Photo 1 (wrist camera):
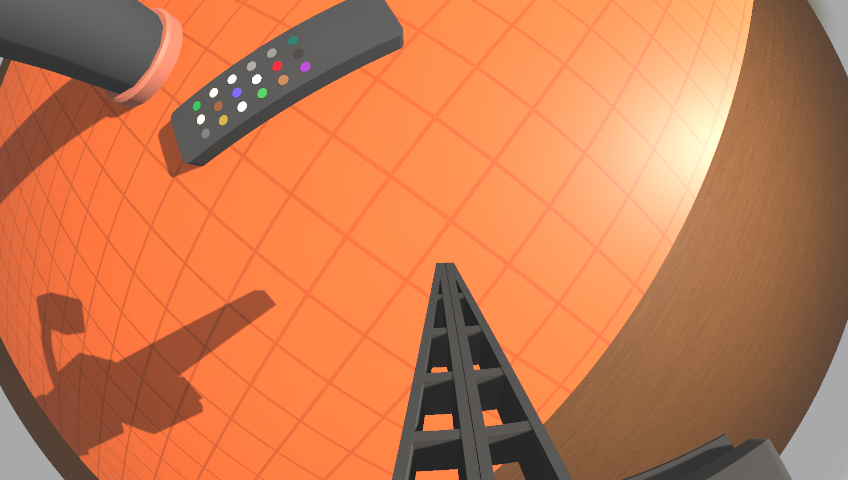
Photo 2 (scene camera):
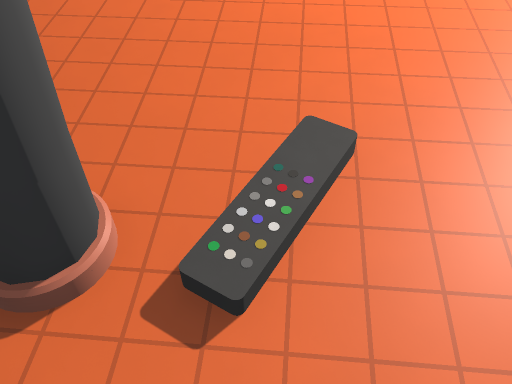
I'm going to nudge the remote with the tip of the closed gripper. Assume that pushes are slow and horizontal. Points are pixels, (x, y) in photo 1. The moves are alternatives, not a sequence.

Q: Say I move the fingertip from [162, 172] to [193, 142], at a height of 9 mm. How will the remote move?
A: It slides along with almost no turn.

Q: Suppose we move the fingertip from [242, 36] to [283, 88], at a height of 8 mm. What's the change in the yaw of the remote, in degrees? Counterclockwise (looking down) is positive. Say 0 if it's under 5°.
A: 21
